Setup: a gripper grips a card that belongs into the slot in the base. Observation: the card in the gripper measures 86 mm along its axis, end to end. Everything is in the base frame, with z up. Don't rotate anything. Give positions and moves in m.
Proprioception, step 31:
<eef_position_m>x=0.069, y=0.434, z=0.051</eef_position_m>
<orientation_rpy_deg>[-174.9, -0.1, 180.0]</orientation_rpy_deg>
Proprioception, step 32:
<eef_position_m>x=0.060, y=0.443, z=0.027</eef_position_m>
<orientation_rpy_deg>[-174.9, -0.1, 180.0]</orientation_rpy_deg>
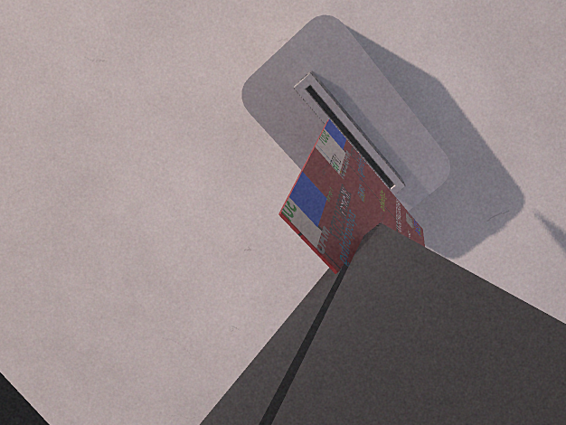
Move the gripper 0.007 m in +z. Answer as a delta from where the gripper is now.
x=0.000, y=0.000, z=0.007
